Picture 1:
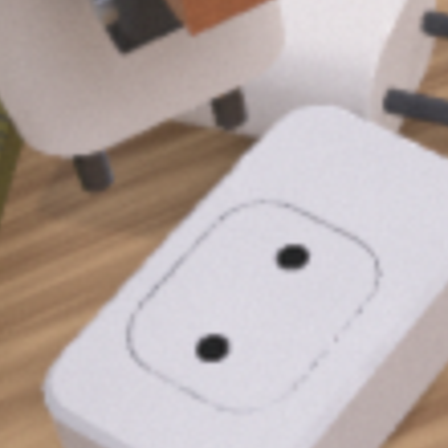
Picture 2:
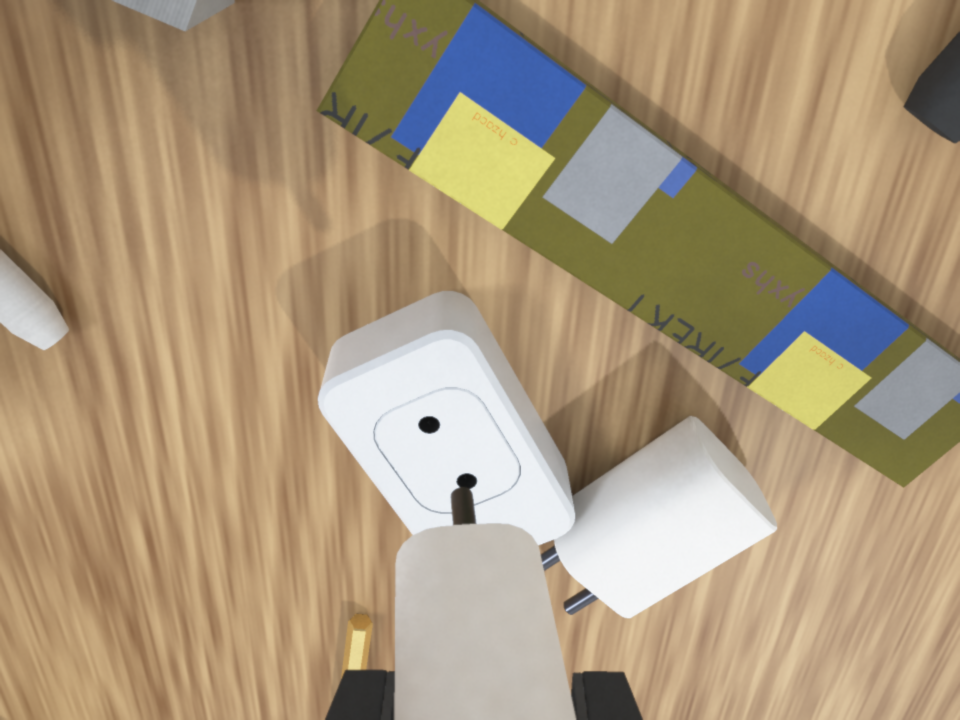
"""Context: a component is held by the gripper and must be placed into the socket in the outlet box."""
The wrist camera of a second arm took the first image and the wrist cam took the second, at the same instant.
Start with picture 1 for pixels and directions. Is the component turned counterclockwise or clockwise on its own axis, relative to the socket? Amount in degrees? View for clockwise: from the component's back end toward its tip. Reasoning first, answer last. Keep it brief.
Across its tip, its midline runs from (83, 190) to (246, 113)
Matched to the socket, that would run from (107, 211) to (221, 95)
So it's rolled about 27° clockwise
Final answer: clockwise, 27 degrees
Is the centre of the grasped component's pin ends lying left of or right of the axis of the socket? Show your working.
Tip at (165, 151), socket at (253, 302)
Gap along the axis ≈ 33.6 mm
Pushed straight in, it lands at (201, 307)
Its miss has a component of 52.0 px left
Scale that way ≈ 7.02 px/mm
Offset = 52.0 / 7.02 = 7.4 mm
Final answer: left
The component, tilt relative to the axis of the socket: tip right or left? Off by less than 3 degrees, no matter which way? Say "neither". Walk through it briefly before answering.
Tip at (165, 151)
10 mm back along its center line: (149, 96)
If it were straight, that would be at (153, 98)
The difference has a component of 3.6 px left
At about 8.14 px/mm, that's 3.6 / 8.14 = 0.4 mm
Its back end leans asin(0.4 / 10) = 2° that way, so its tip points right
Final answer: neither
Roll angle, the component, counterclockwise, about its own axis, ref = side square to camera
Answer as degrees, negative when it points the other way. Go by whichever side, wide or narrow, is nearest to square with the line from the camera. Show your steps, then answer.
Across its tip, its midline runs from (83, 190) to (246, 113)
Square to the camera, that would run from (78, 178) to (252, 125)
So it's rolled about 12° counterclockwise
Final answer: +12
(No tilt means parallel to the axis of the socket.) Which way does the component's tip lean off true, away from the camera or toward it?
Toward
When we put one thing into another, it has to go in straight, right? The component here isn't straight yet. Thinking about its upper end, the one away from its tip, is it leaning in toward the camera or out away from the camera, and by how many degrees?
Out away from the camera, 3 degrees.
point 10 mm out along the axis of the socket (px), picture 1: (245, 259)
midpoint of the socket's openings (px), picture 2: (448, 453)
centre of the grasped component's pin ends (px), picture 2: (462, 532)
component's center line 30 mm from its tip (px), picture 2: (474, 657)
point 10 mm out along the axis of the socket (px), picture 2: (447, 481)
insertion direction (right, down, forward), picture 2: [-0.03, -0.52, 0.85]
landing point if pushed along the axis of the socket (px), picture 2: (461, 430)
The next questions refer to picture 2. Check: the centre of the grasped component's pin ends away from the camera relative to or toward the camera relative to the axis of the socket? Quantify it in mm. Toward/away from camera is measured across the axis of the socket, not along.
toward, 6.9 mm
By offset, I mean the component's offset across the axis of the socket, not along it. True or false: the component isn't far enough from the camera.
True
